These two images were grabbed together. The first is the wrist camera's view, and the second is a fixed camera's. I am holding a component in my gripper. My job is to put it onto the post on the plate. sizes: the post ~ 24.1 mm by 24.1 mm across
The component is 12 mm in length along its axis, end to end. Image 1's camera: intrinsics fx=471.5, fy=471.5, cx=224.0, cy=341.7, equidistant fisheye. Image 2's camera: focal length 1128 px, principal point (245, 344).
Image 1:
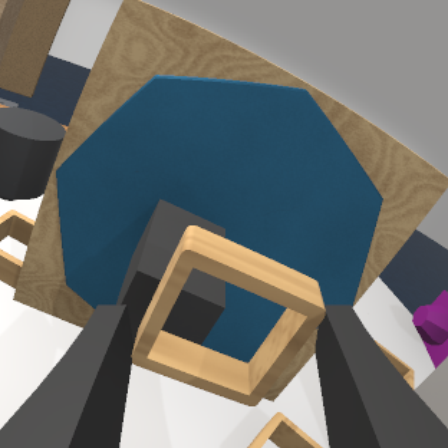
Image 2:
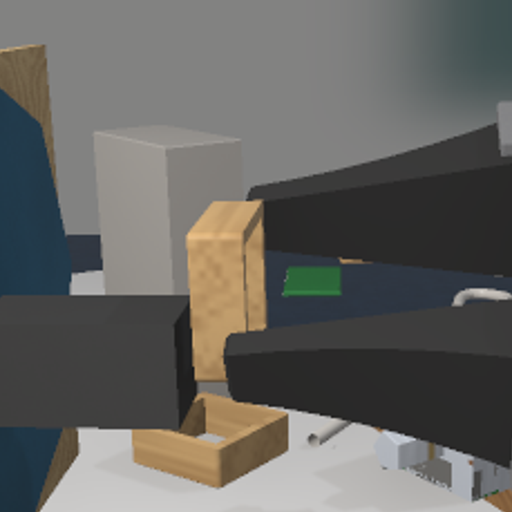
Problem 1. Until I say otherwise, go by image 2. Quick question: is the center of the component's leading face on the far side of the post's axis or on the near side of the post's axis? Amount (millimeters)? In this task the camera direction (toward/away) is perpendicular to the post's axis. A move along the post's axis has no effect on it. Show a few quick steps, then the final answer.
Image 2: leading end at (204, 288), post at (186, 360)
Image 1: leading end at (225, 307), post at (162, 323)
Let g be the gap along the axis, d the offset away from image 2's camera, and s the offset downward in image 2
s ≈ -16.5 mm
In image 2 it looks 4.0 mm out along the axis: 0.98 g + 0.19 d + 0.01 s = 4.0
In image 1 it looks 14.3 mm across the axis (right is positive): 0.85 d - 0.53 s = 14.3
Solving: g = 3.0 mm, d = 6.5 mm
Final answer: Far side, 6.5 mm
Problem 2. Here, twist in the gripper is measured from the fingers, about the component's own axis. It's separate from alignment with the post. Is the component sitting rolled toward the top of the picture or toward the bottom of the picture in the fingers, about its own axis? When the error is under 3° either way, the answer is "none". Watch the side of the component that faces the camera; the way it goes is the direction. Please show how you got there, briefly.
Across its leading end, its midline runs from (200, 215) to (208, 357)
Square in the fingers, that would run from (194, 231) to (213, 340)
So it's rolled about 26° toward the top of the picture
Final answer: Up
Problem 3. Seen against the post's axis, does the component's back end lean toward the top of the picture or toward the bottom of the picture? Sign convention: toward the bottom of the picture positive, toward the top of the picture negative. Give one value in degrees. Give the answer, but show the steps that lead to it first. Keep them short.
Leading end at (204, 288)
10 mm back along its center line: (247, 288)
If it were straight, that would be at (247, 288)
The difference has a component of 0.2 px toward the bottom of the picture
At about 4.36 px/mm, that's 0.2 / 4.36 = 0.0 mm
Its back end leans asin(0.0 / 10) = 0° that way
Final answer: 0
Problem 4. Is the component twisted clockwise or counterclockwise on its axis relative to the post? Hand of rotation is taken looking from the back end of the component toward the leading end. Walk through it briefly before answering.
Across its leading end, its midline runs from (200, 215) to (208, 357)
Matched to the post, that would run from (201, 215) to (207, 358)
So it's rolled about 2° counterclockwise
Final answer: Counterclockwise
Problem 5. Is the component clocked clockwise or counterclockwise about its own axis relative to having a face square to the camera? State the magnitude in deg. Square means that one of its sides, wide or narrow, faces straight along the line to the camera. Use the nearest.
Counterclockwise, 17°
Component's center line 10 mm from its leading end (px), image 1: (224, 332)
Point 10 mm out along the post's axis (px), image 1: (158, 348)
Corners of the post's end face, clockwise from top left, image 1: (137, 270), (225, 308), (185, 370), (105, 338)
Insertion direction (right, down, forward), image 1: [0.00, -0.64, 0.77]
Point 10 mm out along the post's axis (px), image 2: (230, 360)
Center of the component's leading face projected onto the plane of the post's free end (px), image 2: (192, 288)
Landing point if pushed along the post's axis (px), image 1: (225, 300)
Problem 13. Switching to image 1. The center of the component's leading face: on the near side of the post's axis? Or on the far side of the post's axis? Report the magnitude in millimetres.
Near side, 9.1 mm
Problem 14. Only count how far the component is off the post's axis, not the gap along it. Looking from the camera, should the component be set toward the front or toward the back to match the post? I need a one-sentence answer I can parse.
It should be set toward the back.
